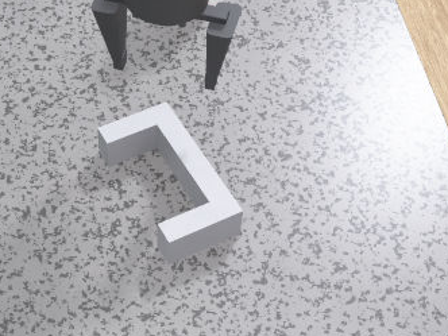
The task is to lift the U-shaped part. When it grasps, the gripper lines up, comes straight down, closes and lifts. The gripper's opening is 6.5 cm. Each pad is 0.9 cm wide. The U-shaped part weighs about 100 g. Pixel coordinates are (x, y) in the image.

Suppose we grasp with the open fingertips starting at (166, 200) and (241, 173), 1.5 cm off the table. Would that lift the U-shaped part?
Yes
